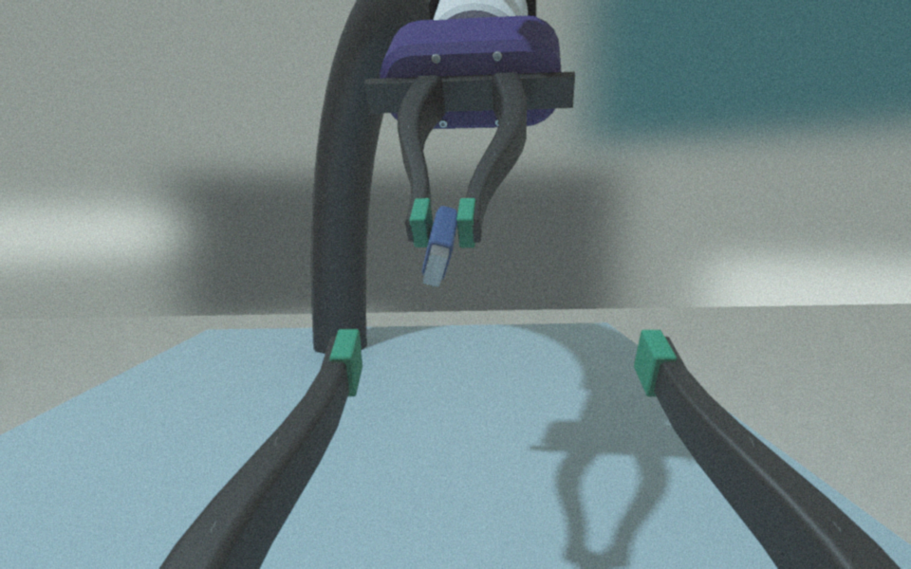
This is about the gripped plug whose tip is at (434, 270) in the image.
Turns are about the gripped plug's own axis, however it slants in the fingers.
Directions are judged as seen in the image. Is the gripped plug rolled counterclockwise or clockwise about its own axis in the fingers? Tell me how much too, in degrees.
18° clockwise
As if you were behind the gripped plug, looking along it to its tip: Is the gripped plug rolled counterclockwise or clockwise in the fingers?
Counterclockwise
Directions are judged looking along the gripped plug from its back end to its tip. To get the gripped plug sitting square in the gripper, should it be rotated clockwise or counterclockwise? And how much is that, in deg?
18° clockwise
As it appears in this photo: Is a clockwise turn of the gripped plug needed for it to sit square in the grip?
No
